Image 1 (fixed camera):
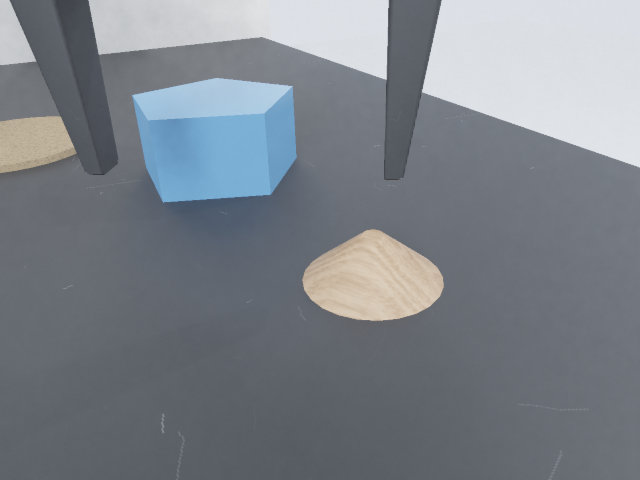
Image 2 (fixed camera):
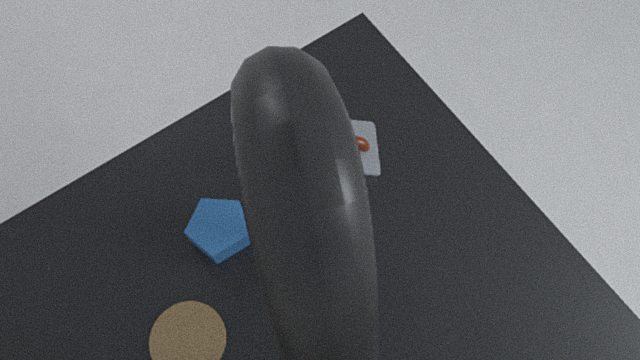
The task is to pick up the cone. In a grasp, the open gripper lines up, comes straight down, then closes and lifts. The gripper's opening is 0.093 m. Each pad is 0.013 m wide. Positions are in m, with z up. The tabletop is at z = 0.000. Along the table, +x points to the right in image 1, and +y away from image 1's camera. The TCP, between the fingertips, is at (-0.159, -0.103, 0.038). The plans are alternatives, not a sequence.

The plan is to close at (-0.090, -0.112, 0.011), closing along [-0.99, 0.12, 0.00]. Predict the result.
It slips out of the fingers as they lift.

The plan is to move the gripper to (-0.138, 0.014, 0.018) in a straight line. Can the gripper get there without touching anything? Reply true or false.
false

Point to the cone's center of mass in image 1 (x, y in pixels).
(372, 265)
